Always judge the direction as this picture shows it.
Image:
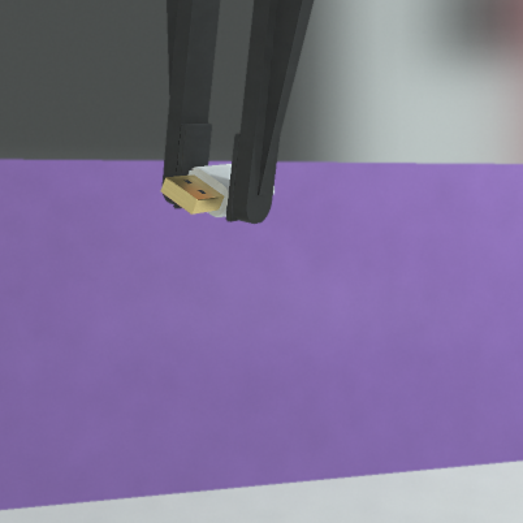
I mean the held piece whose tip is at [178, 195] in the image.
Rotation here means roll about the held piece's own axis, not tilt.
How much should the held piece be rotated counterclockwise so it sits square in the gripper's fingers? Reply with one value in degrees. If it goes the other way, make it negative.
19.9
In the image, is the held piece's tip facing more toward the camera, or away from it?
toward
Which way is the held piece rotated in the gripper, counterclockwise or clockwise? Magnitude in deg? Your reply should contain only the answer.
19.9 deg clockwise
